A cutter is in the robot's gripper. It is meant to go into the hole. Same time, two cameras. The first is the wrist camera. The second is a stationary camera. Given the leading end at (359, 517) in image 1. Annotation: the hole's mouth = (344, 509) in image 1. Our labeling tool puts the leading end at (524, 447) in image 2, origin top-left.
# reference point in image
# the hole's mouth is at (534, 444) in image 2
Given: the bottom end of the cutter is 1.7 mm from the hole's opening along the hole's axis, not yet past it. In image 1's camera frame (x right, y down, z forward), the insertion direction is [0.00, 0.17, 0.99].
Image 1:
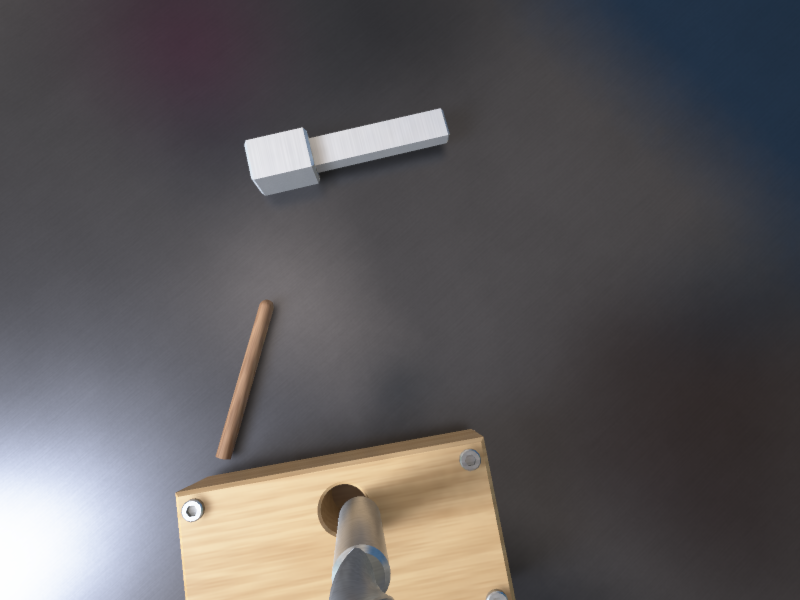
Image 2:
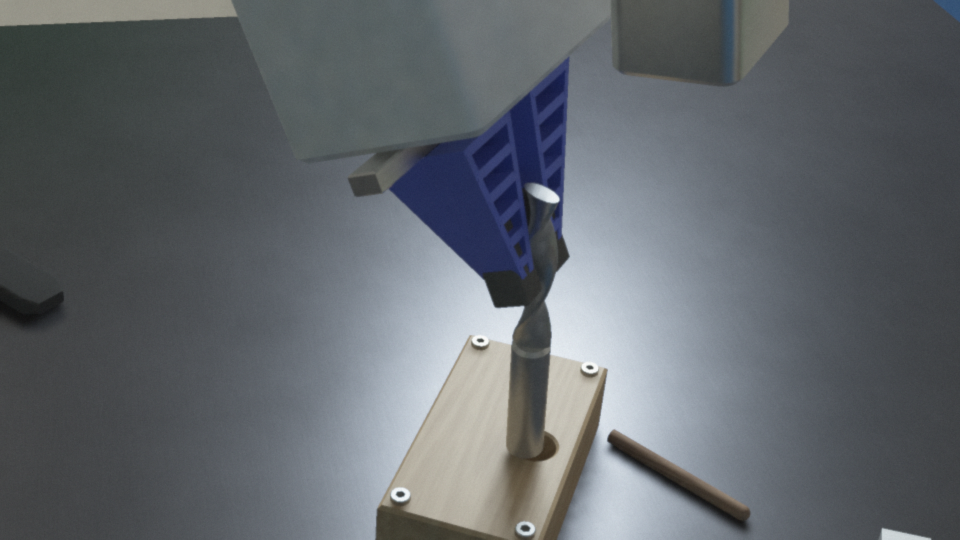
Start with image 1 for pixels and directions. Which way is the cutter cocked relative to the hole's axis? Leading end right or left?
left

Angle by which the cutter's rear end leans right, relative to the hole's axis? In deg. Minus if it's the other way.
5

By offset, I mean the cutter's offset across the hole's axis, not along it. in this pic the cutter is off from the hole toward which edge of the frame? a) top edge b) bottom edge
b

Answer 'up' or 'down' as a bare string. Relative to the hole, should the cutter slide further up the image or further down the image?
up

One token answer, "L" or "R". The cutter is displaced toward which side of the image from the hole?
R

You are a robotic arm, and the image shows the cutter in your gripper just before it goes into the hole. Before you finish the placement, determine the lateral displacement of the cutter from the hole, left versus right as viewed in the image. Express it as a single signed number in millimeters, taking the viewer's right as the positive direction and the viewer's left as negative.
+5 mm
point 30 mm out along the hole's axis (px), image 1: (329, 542)
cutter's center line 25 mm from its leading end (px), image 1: (360, 545)
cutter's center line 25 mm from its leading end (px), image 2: (528, 389)
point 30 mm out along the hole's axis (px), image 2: (544, 371)
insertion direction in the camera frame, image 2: [-0.07, 0.82, 0.56]
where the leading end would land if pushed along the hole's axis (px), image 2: (523, 451)
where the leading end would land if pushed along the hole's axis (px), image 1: (360, 515)

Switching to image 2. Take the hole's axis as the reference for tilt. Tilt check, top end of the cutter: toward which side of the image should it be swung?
Right

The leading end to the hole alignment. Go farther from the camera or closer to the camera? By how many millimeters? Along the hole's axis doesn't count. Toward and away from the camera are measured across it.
4 mm farther

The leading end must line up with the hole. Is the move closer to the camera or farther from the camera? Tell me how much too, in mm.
4 mm farther
